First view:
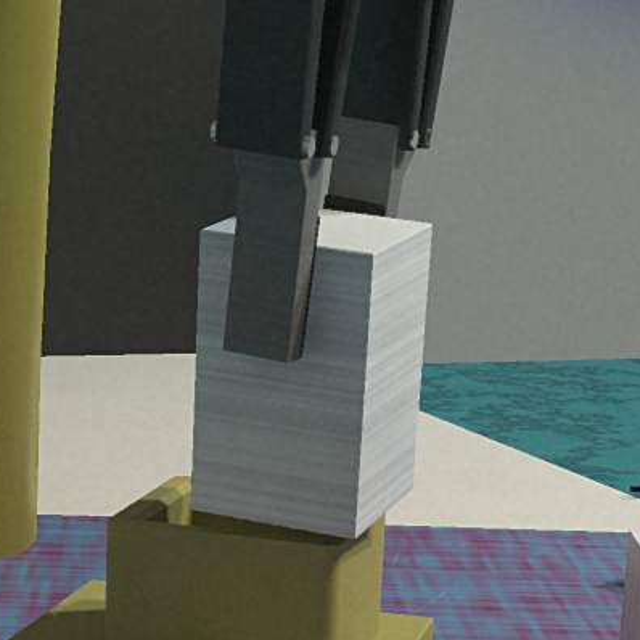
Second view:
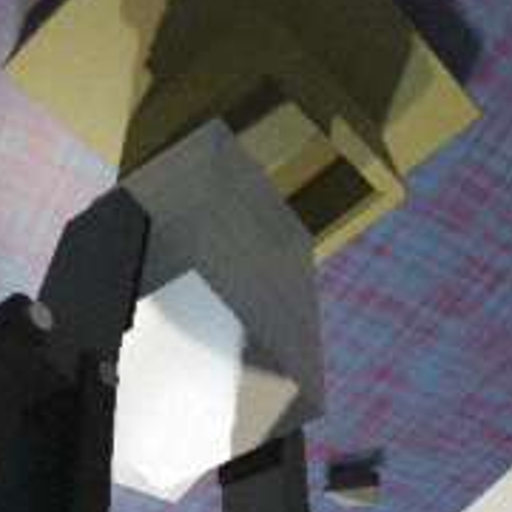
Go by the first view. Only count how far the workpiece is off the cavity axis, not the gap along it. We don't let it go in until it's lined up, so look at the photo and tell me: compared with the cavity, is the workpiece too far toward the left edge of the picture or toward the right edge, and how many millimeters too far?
Toward the right edge, 13.6 mm

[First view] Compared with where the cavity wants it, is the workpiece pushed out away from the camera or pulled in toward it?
Pulled in

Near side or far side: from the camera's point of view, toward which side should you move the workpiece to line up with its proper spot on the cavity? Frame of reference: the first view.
Far side

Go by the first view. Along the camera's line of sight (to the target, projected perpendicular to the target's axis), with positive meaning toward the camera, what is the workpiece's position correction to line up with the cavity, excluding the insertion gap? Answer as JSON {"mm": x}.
{"mm": -11.8}

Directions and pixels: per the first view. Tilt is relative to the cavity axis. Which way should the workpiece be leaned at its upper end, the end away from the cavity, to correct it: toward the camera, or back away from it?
Back away from it

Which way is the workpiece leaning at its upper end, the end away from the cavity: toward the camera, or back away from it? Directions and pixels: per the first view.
Toward the camera

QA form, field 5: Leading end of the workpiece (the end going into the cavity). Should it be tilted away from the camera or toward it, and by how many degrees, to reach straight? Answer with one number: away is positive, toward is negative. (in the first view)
-5.6°

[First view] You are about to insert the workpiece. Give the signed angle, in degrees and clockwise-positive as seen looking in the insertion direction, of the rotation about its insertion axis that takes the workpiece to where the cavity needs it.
-7.0°

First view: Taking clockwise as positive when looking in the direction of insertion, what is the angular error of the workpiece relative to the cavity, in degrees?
7.0°

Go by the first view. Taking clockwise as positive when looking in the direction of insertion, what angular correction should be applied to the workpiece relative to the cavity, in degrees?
-7.0°
